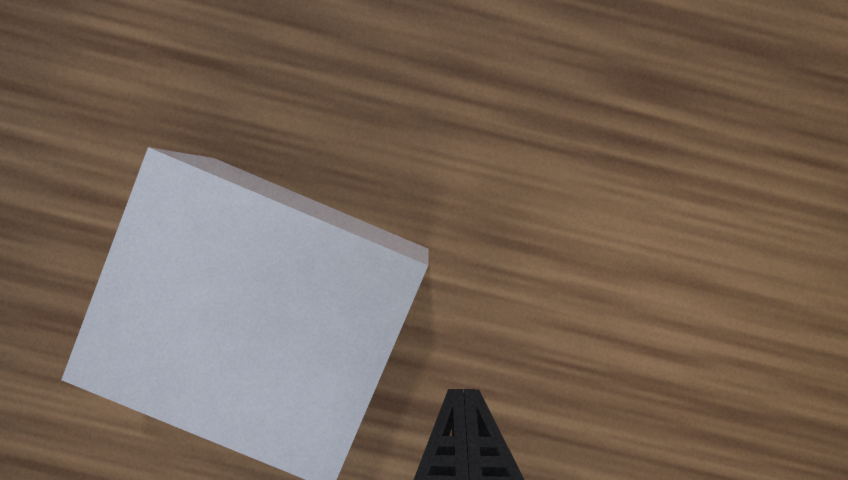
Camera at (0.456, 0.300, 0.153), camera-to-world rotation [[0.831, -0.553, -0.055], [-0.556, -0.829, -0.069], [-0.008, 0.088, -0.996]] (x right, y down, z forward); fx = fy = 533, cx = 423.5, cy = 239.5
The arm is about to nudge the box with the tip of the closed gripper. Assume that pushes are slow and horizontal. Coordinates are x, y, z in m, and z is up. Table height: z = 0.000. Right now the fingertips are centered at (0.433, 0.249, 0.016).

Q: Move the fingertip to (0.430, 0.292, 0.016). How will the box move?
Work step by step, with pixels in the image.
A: The push goes from (462, 400) to (359, 272).
In the image, it goes mostly up.
The center of mass is at (266, 306).
The push's line passes right of the center of mass.
Pushing up, right of the center of mass, turns it counterclockwise.
Answer: It slides, and turns counterclockwise by about 15° (seen from above).

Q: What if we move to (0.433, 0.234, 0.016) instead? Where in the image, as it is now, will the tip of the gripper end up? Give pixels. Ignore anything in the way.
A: (493, 446)

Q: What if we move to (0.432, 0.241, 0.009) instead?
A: (472, 416)
